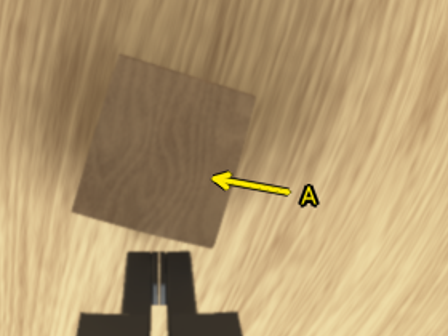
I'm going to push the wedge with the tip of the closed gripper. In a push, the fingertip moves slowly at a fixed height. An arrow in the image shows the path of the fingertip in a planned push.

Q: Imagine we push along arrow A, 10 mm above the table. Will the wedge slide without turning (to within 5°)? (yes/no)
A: yes
